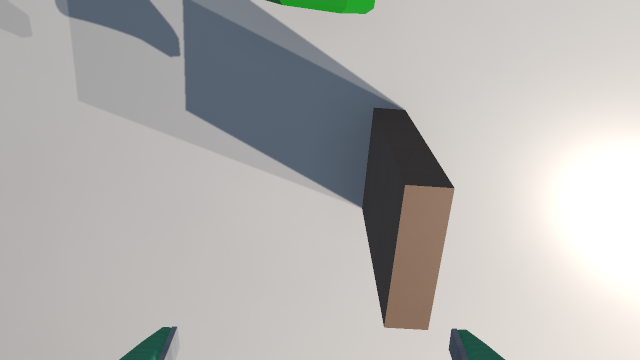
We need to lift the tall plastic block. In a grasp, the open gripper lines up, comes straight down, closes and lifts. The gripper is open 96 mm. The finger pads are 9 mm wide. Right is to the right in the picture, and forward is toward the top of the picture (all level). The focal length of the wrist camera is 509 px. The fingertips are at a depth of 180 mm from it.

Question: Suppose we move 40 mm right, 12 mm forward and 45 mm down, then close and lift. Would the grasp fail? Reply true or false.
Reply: false

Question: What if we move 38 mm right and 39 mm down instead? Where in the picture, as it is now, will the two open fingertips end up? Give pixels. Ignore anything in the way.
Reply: [292, 275] and [517, 277]

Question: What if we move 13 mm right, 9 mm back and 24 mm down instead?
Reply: [229, 314] and [465, 316]

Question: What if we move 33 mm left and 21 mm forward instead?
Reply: [73, 285] and [357, 287]

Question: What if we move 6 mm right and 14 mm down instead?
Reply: [203, 311] and [455, 313]

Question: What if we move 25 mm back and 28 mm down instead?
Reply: [201, 340] and [428, 342]
